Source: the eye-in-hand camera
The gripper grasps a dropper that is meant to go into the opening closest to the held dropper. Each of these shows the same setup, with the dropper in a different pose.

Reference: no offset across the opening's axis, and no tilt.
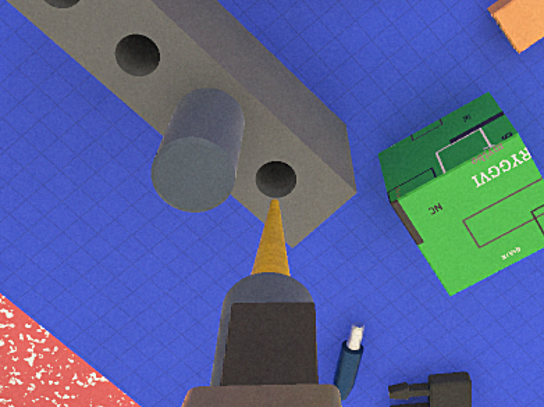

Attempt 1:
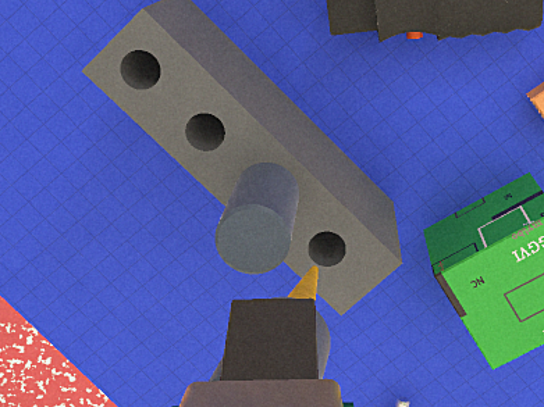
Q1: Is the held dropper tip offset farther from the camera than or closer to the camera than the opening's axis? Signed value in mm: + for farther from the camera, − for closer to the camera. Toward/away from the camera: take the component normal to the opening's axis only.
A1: -4.6

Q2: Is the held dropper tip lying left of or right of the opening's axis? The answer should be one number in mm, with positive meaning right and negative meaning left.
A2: -3.1
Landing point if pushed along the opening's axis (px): x=318, y=234

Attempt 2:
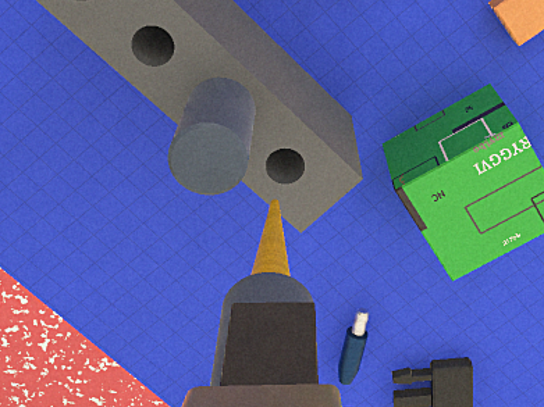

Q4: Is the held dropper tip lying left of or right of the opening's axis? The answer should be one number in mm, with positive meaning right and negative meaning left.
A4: -2.5
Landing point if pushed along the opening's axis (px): x=276, y=166

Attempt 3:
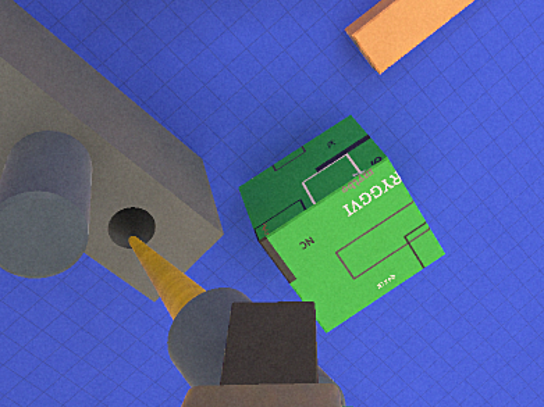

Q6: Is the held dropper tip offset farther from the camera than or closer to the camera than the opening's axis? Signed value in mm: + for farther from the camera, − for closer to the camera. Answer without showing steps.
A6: 2.8

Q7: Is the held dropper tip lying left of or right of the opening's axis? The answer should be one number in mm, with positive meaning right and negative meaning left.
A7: 0.0
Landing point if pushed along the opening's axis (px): x=132, y=237

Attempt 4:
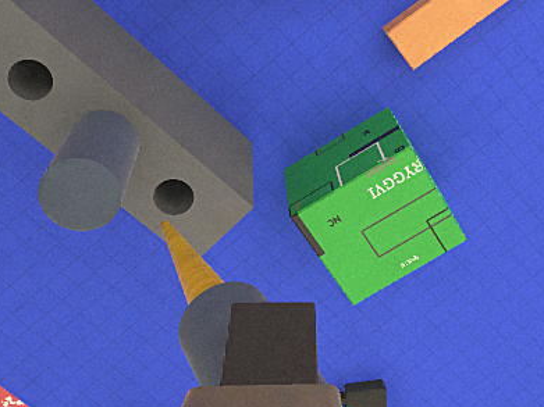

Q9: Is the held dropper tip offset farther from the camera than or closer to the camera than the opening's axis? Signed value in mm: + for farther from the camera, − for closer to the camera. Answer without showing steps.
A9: -5.4
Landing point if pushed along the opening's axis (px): x=173, y=180

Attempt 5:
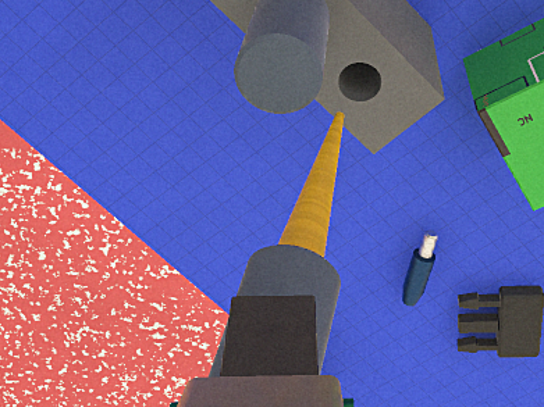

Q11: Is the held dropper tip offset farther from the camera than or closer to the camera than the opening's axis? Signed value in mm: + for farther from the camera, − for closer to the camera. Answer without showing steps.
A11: 0.2

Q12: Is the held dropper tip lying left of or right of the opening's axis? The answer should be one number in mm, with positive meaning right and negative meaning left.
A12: -4.9
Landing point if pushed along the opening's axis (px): x=342, y=82

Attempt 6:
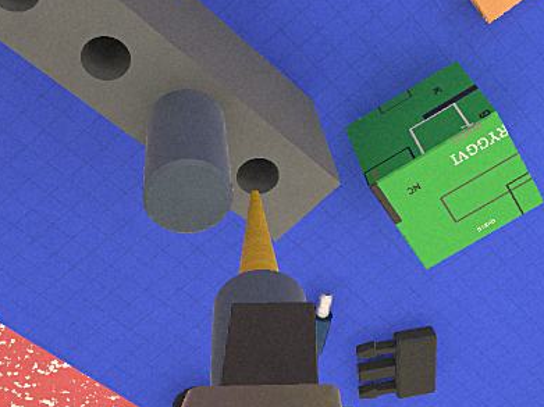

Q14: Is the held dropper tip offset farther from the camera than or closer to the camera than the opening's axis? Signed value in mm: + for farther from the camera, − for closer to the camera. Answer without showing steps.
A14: 0.8

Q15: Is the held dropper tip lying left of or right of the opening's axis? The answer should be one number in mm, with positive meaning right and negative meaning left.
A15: -1.6
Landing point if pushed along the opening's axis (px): x=252, y=179
